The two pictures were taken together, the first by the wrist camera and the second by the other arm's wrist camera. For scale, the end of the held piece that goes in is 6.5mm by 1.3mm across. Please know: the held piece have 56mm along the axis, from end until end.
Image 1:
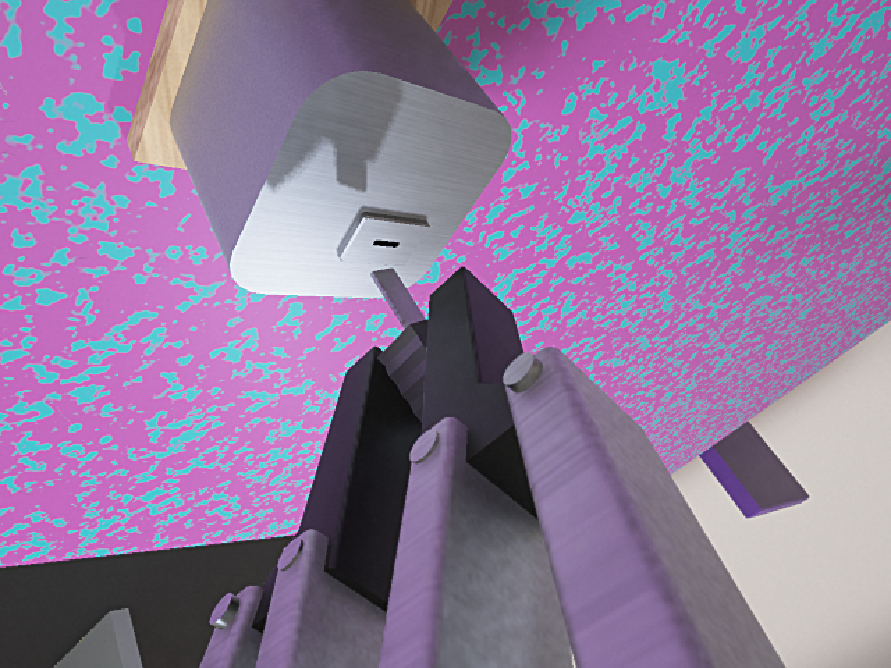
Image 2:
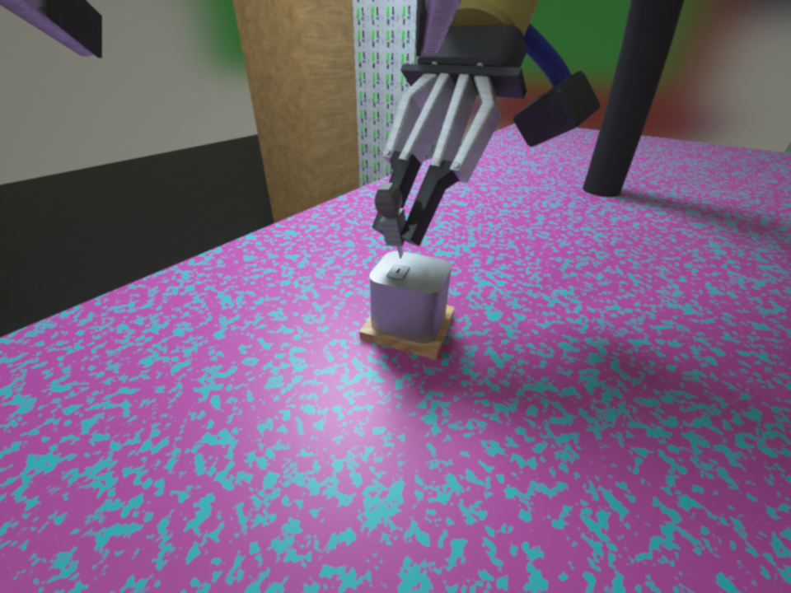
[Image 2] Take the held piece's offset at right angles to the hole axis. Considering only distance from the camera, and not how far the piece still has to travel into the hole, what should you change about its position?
Move it closer to the camera
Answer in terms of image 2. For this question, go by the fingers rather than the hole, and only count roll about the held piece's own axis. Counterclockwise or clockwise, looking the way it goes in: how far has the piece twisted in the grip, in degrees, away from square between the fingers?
counterclockwise, 18 degrees
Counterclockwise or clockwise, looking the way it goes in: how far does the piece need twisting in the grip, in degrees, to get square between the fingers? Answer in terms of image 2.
clockwise, 18 degrees
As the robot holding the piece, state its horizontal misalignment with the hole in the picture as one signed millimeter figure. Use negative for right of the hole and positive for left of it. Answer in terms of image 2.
-2.1 mm
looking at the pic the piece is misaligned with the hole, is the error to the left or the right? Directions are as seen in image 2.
to the right
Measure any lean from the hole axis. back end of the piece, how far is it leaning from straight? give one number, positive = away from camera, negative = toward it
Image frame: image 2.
-10°
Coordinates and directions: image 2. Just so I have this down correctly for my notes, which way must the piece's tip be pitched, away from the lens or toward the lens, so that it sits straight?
Toward
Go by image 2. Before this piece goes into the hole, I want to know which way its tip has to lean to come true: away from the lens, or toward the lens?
Toward the lens
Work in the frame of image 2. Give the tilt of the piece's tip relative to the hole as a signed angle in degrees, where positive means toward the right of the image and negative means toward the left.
+12°
